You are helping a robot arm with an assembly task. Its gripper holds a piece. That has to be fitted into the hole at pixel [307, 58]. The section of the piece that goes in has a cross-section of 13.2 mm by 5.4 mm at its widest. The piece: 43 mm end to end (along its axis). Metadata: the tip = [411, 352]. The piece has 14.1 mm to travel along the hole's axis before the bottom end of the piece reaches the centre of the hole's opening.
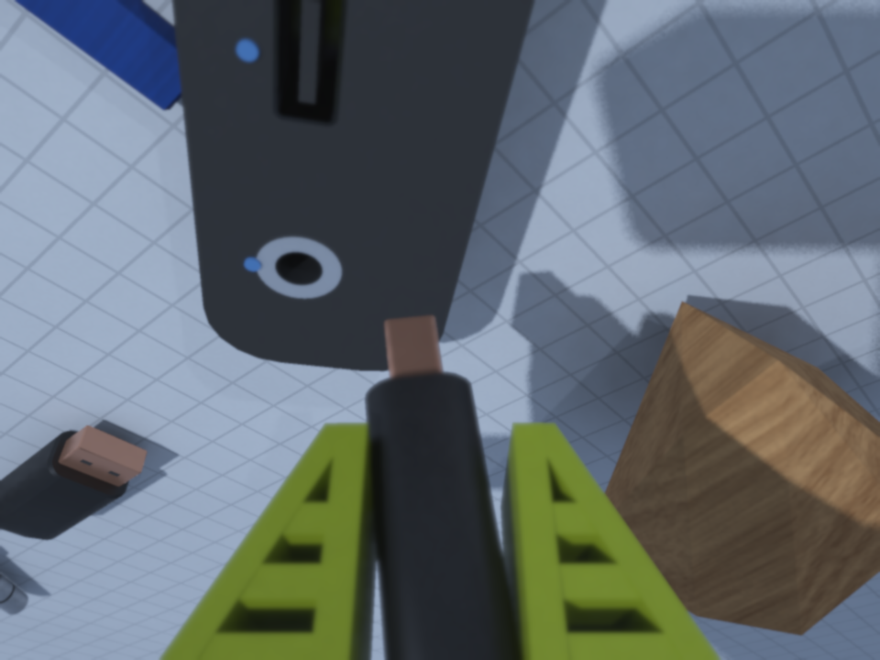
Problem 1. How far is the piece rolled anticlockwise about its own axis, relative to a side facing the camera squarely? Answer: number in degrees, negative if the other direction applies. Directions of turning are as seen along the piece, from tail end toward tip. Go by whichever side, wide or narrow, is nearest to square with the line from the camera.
-3
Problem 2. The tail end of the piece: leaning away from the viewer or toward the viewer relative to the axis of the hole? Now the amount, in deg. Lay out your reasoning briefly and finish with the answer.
If it were straight, the piece would be seen about 51° from end-on
It's seen about 54° from end-on
Its tail end leans 54 - 51 = 3° away from the viewer, so its tip points toward the viewer
Final answer: away, 3°
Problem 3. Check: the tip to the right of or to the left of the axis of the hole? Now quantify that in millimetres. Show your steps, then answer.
Tip at [411, 352], hole at [307, 58]
Gap along the axis ≈ 14.1 mm
Pushed straight in, it lands at [413, 264]
Its miss has a component of 123.6 px to the right
Scale that way ≈ 9.13 px/mm
Offset = 123.6 / 9.13 = 13.5 mm
Final answer: right, 13.5 mm
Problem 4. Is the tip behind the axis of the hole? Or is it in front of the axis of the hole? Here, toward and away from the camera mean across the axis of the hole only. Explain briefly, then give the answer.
Tip at [411, 352], hole at [307, 58]
Gap along the axis ≈ 14.1 mm
Pushed straight in, it lands at [413, 264]
Its miss has a component of 188.5 px away from the viewer
Scale that way ≈ 7.34 px/mm
Offset = 188.5 / 7.34 = 25.7 mm
Final answer: behind
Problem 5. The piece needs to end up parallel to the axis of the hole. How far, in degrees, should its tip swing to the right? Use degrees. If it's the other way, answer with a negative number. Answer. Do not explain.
7
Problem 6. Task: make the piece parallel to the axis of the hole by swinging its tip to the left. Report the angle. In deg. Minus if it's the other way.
-7
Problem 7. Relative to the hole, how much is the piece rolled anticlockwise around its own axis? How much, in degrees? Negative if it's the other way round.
10
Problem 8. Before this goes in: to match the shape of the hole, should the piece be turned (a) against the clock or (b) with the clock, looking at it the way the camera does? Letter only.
b
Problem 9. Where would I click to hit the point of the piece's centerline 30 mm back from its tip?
[446, 629]
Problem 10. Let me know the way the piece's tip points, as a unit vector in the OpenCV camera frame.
[-0.13, -0.78, 0.61]
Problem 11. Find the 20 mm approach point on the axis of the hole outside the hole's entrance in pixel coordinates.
[278, 190]
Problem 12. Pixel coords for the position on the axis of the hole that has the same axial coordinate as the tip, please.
[288, 145]
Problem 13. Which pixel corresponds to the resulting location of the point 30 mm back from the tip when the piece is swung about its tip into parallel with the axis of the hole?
[403, 626]
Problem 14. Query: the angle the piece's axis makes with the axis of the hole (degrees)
8°
